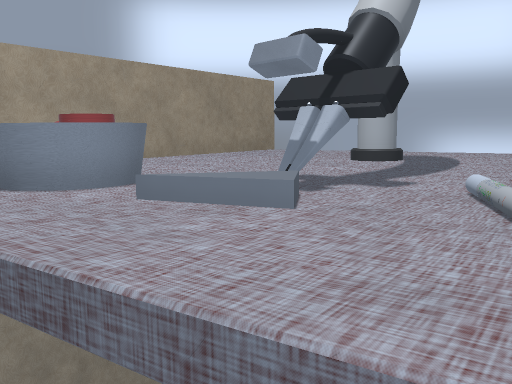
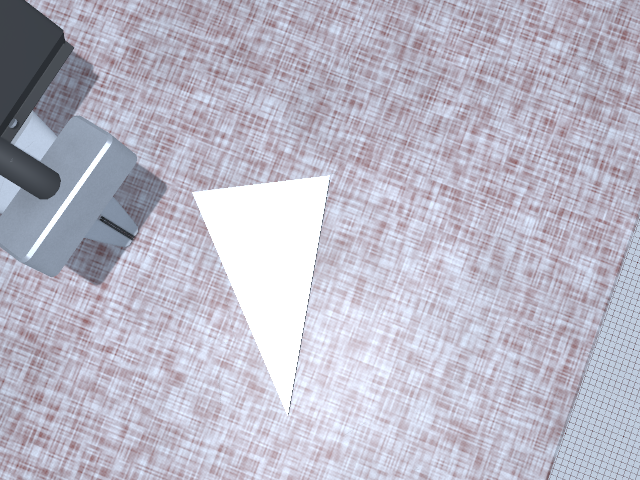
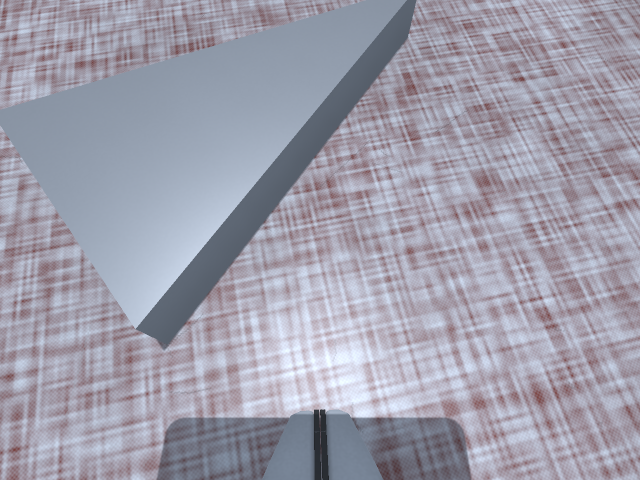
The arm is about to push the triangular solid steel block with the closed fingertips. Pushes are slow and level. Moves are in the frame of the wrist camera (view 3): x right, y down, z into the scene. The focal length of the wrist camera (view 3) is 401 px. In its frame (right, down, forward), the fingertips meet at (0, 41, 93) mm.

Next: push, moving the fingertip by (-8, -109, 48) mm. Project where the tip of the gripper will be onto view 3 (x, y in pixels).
(295, 46)

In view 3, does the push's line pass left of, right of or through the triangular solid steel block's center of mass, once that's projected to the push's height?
Right of it

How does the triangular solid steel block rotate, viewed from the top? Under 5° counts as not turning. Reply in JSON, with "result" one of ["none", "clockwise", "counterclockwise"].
{"result": "counterclockwise"}
